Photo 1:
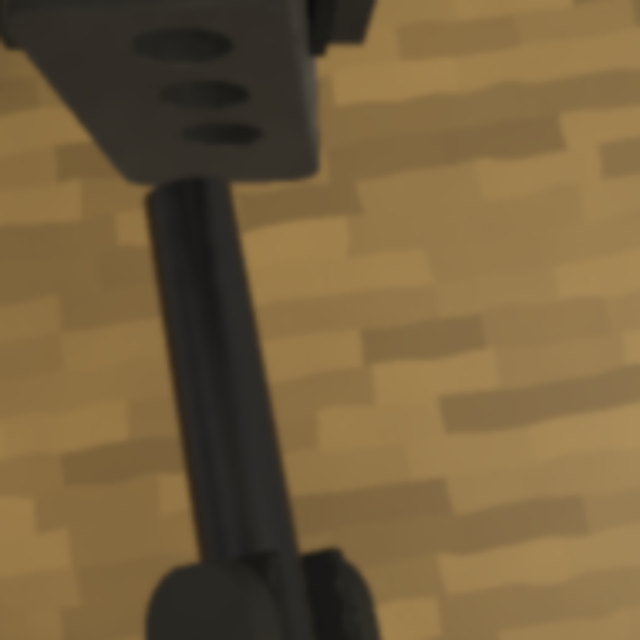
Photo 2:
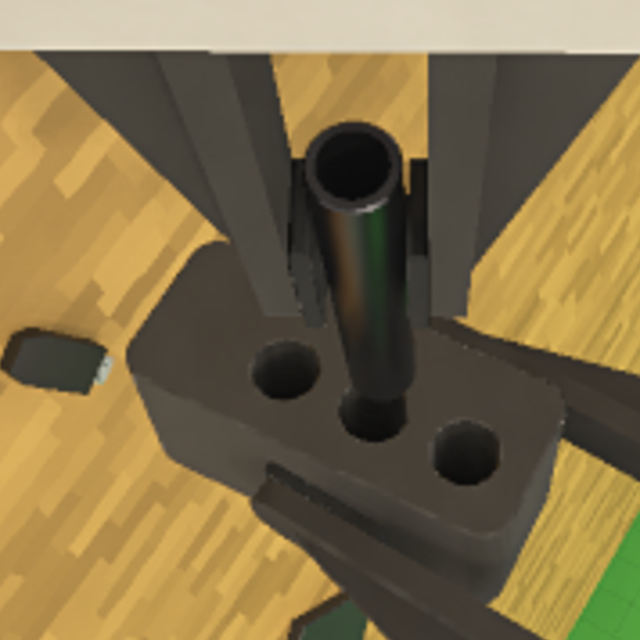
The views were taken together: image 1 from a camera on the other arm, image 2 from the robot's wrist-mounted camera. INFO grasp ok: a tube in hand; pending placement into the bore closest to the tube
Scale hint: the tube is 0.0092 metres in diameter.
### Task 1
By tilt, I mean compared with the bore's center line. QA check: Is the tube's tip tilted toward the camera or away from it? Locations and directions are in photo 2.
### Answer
The tip is tilted 11° away from the camera.
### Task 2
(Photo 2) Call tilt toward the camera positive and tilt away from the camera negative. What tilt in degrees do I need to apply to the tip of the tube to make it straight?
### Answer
+11°
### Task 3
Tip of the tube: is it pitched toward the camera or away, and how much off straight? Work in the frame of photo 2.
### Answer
Away, 11°
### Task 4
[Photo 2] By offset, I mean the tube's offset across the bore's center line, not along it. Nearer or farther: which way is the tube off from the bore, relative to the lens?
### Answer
Farther
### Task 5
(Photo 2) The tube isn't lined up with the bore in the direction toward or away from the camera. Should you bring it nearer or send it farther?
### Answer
Nearer
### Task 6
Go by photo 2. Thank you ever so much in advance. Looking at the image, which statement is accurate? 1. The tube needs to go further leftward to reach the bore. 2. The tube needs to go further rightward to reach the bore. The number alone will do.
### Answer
1
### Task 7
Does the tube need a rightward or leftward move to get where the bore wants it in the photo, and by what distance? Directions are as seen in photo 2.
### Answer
Leftward, 1.6 mm
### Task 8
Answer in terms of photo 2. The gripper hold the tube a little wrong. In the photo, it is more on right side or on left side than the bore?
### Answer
Right side
